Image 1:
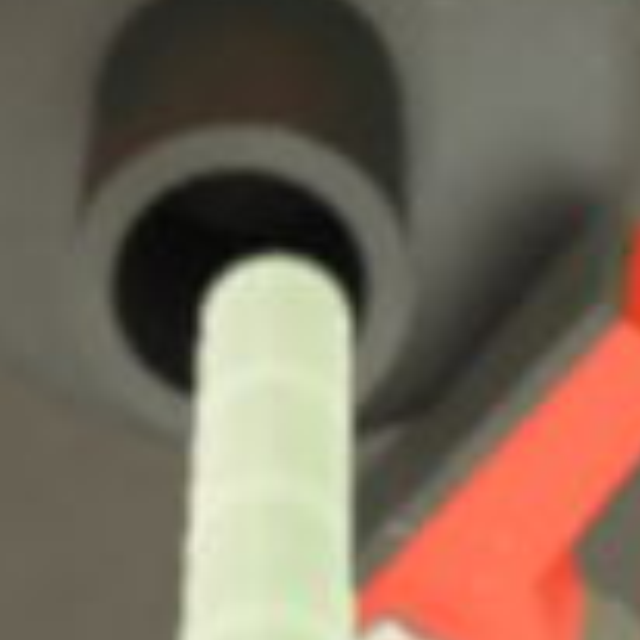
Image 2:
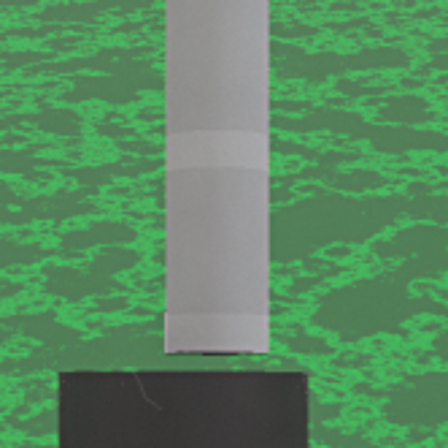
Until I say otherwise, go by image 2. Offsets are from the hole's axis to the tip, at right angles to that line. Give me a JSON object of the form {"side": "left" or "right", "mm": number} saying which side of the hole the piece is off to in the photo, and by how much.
{"side": "right", "mm": 3}
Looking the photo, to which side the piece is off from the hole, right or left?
Right
